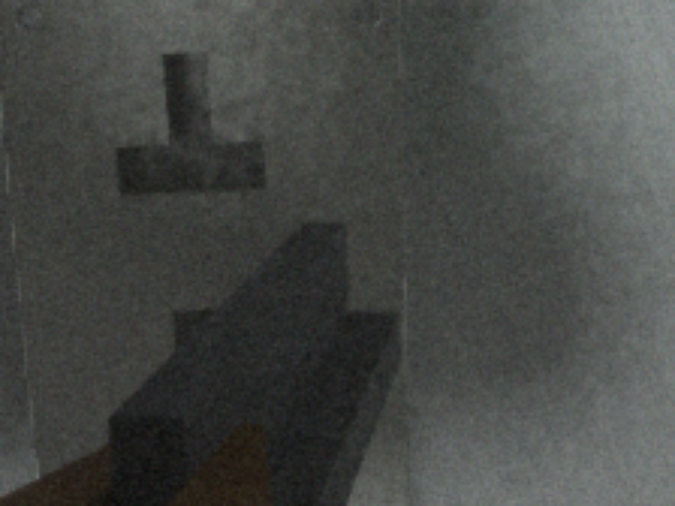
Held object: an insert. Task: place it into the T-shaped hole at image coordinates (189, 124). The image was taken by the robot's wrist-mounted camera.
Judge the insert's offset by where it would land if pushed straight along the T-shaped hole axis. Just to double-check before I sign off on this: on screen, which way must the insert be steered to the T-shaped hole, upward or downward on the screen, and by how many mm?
Upward, 26 mm

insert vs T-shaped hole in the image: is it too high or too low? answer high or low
low

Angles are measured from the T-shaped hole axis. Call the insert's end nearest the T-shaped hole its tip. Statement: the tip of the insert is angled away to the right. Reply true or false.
true

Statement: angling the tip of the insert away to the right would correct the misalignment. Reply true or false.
false

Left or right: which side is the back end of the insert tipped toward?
Left

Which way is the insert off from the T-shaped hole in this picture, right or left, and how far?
Right, 19 mm

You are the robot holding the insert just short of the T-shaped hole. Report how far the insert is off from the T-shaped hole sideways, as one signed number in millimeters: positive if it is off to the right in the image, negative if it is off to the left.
+19 mm

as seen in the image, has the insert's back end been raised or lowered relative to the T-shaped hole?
it's been raised.

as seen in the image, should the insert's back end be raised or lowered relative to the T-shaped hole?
it should be lowered.
